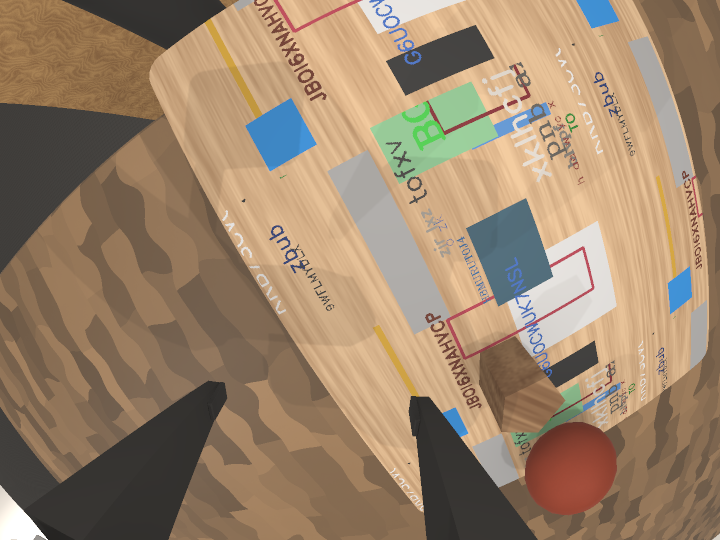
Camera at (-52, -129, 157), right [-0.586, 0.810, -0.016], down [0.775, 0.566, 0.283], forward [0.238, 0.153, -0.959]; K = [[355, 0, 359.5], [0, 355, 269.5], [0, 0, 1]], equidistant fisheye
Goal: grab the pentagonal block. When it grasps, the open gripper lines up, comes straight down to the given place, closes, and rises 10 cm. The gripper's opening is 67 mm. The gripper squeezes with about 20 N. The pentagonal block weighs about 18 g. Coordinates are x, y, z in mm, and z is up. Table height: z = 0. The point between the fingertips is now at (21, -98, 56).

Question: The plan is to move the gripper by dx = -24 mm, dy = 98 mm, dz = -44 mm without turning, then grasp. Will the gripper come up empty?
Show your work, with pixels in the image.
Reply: Open fingertips: (446, 402) and (556, 396)
Their height above the table: 12 mm
Way in: clear.
The fingers overlap it by 28 mm from their tips.
Width at the pads: 22 mm
Once gripped, the pads press on it about 20° from head-on.
Weight: about 18 g
Center of mass: (517, 384), 14 mm horizontally from the middle of where it's gripped
The pads can hold that.
Answer: No.

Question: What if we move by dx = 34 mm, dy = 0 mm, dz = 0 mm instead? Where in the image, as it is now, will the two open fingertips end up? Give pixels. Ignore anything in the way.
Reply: (196, 436) and (354, 455)

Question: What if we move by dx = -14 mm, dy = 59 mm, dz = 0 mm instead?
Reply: (377, 443) and (535, 436)
